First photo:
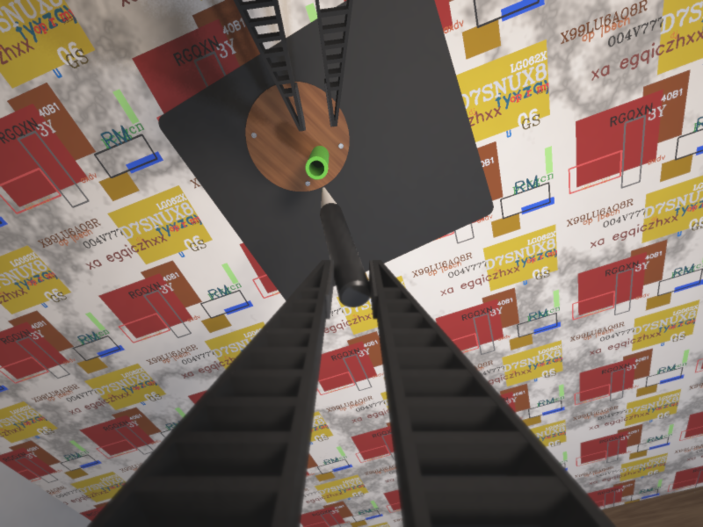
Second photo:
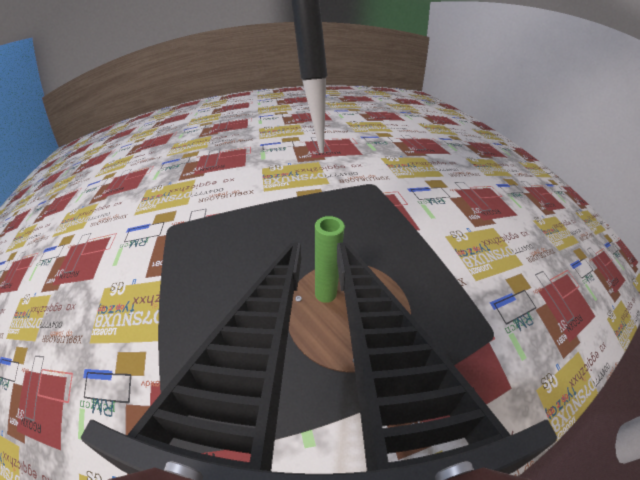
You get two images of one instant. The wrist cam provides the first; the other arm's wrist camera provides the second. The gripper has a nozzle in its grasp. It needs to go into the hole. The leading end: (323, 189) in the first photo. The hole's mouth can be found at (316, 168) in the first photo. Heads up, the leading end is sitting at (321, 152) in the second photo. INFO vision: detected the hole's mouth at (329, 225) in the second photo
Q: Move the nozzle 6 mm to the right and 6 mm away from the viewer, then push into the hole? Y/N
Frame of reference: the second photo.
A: No. That move goes the wrong way. Tilt the nozzle's rear end 7 degrees to the right and 7 degrees toward the viewer, pivoting on its leading end. Shift the nozzle 6 mm to the right and 6 mm toward the viewer. Then slide it straight in.
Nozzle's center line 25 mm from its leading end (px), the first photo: (328, 204)
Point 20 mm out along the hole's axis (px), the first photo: (315, 173)
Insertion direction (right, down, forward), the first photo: [-0.05, -0.45, 0.89]
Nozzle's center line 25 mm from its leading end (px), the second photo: (316, 103)
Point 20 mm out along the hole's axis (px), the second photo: (331, 196)
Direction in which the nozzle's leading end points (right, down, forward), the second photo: [0.10, 0.78, 0.61]
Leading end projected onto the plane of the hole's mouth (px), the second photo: (320, 218)
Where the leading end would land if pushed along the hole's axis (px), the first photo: (325, 175)

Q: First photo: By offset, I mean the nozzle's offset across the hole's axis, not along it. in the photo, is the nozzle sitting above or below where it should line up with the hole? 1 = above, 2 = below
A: 2
